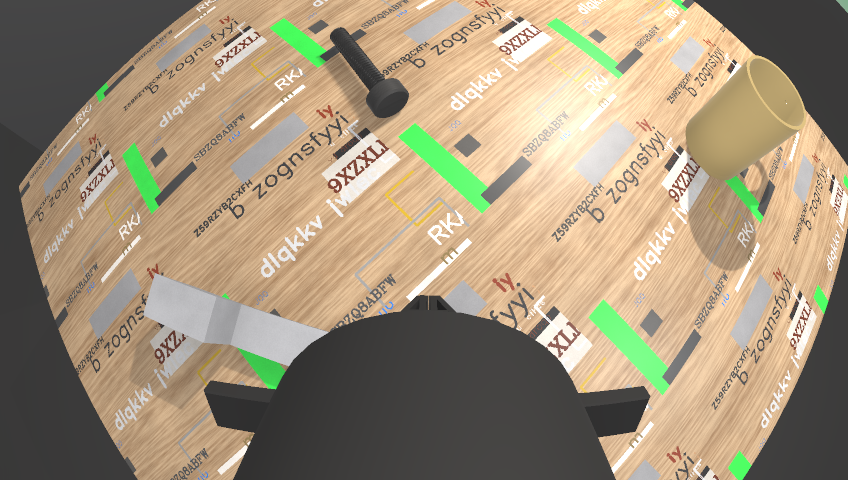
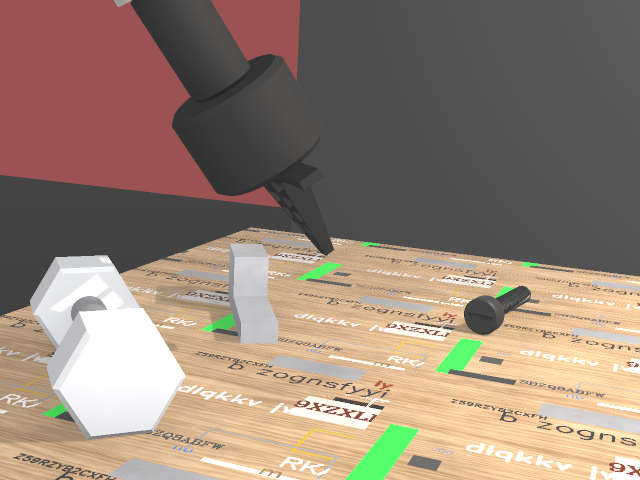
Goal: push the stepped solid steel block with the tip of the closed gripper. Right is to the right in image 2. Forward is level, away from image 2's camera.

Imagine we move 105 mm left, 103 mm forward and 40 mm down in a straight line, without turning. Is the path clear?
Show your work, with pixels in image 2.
Path of the gripper's tip: [327, 251] to [196, 266]
Height above the table: 82 mm to 42 mm
Nothing is in the way.
Answer: Yes
